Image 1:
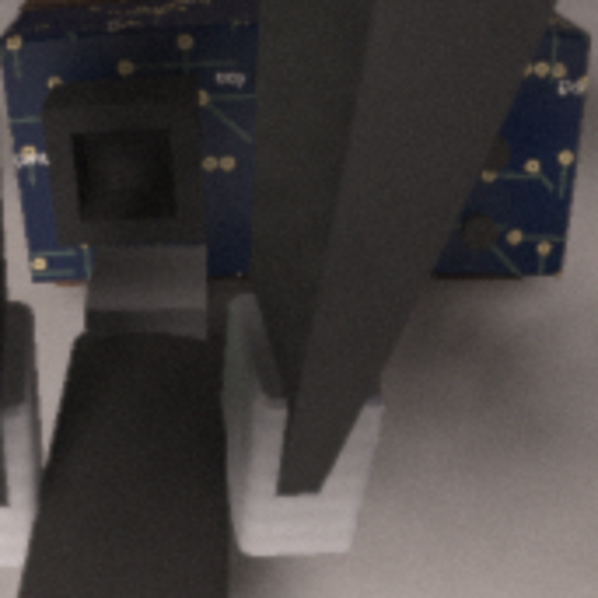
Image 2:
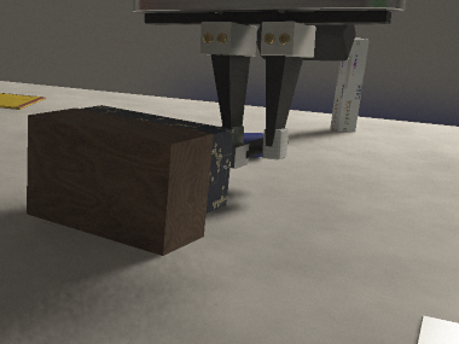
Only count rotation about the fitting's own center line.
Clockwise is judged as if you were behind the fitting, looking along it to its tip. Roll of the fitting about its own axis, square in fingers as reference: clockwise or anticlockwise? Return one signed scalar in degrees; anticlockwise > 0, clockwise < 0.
3

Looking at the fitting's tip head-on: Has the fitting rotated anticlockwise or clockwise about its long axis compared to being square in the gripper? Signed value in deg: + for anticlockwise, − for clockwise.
-3
